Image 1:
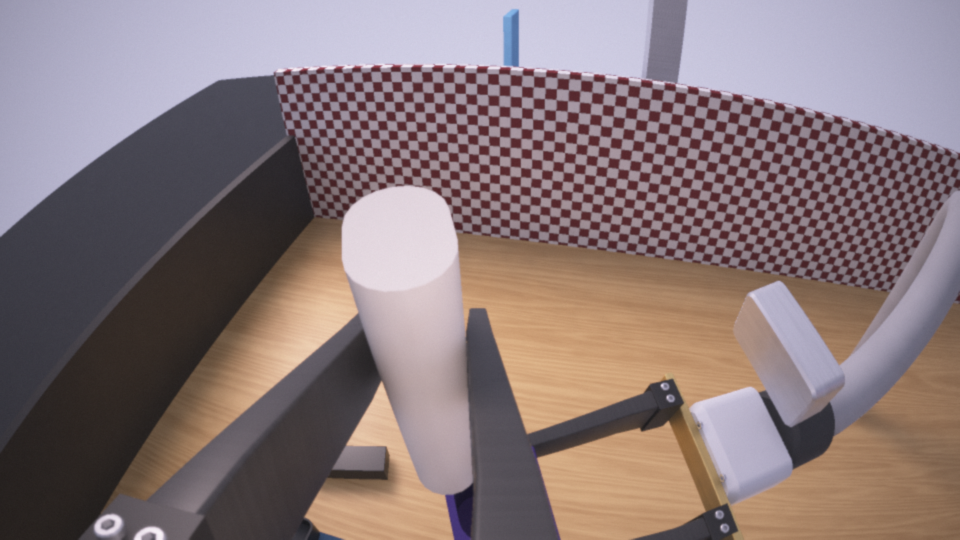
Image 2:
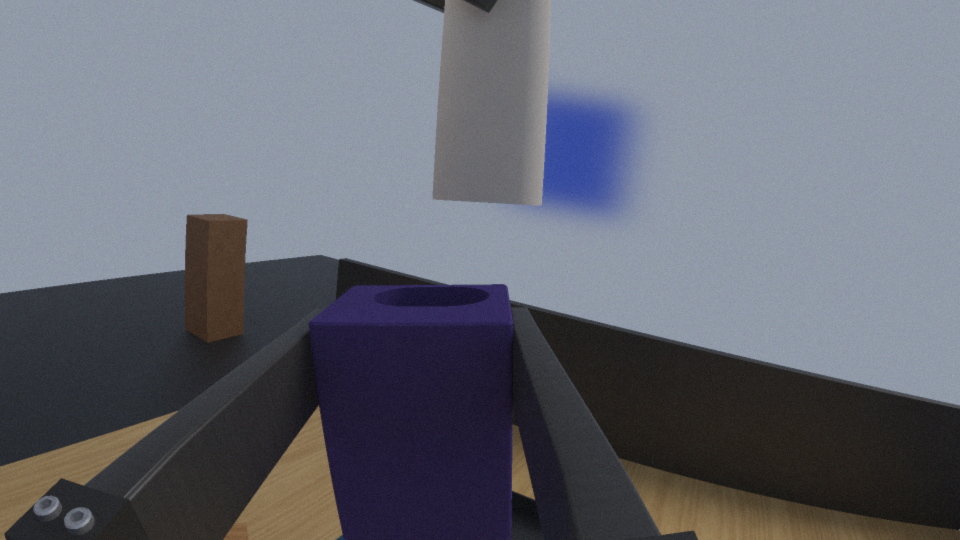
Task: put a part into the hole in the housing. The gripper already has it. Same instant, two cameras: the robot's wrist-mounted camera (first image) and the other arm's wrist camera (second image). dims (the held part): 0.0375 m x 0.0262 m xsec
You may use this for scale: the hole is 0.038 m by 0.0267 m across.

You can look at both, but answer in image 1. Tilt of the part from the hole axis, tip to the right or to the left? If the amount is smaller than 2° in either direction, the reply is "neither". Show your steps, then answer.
Tip at [444, 454]
50 mm back along its center line: [431, 397]
If it were straight, that would be at [437, 405]
The difference has a component of 6.3 px to the left
At about 2.92 px/mm, that's 6.3 / 2.92 = 2.2 mm
Its tail end leans asin(2.2 / 50) = 3° that way, so its tip points to the right
So: right
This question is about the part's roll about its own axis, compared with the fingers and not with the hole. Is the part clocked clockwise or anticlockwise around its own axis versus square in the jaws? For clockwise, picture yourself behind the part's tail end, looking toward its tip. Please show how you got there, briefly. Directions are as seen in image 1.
Across its tip, its midline runs from [414, 460] to [474, 449]
Square in the fingers, that would run from [414, 453] to [475, 455]
So it's rolled about 13° anticlockwise
So: anticlockwise
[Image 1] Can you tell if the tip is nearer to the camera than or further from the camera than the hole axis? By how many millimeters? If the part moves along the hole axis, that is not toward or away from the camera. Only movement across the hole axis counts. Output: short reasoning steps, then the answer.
Image 1: tip at [444, 454], hole at [484, 504]
Image 2: tip at [486, 202], hole at [431, 295]
Let g be the gap along the axis, d the offset away from image 1's camera, and s the offset to the right in image 1
s ≈ -16.9 mm
In image 1 it looks 19.9 mm out along the axis: 0.24 g + 0.96 d + 0.14 s = 19.9
In image 2 it looks 31.1 mm out along the axis: 0.97 g - 0.07 d - 0.22 s = 31.1
Solving: g = 29.4 mm, d = 15.9 mm
So: further, 15.9 mm
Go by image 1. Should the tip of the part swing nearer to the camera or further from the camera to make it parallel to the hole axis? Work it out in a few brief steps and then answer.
Tip at [444, 454]
50 mm back along its center line: [431, 397]
If it were straight, that would be at [437, 405]
The difference has a component of 8.7 px further from the camera
At about 2.59 px/mm, that's 8.7 / 2.59 = 3.4 mm
Its tail end leans asin(3.4 / 50) = 4° that way, so its tip points nearer to the camera
So: further
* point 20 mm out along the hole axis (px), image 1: [485, 493]
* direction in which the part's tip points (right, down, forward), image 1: [0.03, 0.71, 0.70]
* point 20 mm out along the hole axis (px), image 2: [429, 234]
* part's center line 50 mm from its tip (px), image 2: [494, 59]
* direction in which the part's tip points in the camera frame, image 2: [-0.06, 0.99, 0.15]
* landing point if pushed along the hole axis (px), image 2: [488, 285]
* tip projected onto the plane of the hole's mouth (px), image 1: [447, 474]
